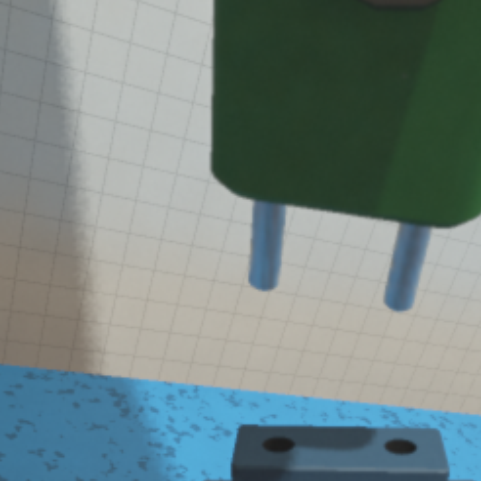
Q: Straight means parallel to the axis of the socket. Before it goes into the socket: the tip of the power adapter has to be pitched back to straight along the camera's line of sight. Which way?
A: Toward the lens
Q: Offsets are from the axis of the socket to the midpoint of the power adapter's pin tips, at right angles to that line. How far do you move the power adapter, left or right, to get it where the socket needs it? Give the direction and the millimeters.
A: 2.0 mm right
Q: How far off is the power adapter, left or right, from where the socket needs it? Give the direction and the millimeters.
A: 2.0 mm left
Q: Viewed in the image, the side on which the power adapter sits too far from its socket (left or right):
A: Left
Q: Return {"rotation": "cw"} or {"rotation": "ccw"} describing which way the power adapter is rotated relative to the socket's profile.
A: {"rotation": "cw"}
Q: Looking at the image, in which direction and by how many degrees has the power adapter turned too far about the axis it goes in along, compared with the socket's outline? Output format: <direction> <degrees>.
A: clockwise 4
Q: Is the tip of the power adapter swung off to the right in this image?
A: No.
